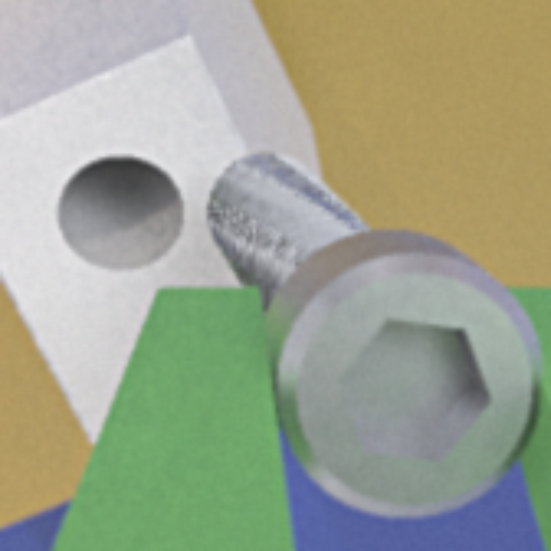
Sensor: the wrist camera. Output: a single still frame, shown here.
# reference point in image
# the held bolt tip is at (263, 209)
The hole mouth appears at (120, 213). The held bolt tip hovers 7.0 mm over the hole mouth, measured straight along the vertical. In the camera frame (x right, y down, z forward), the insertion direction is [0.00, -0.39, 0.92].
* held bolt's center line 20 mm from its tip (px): (312, 267)
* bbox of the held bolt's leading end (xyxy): [206, 152, 320, 265]
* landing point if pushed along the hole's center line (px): (257, 167)

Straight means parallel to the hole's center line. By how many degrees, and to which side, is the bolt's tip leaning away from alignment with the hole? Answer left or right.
6 degrees, left

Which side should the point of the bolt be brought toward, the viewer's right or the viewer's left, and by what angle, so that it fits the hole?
The viewer's right, 6°

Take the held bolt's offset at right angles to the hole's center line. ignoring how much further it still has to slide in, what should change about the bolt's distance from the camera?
make it farther

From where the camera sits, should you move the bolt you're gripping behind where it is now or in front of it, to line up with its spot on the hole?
Behind

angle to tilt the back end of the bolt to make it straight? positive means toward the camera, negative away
-14°

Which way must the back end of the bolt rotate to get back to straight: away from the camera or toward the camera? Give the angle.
Away from the camera, 14°

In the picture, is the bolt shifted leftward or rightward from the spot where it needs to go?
It's shifted rightward.
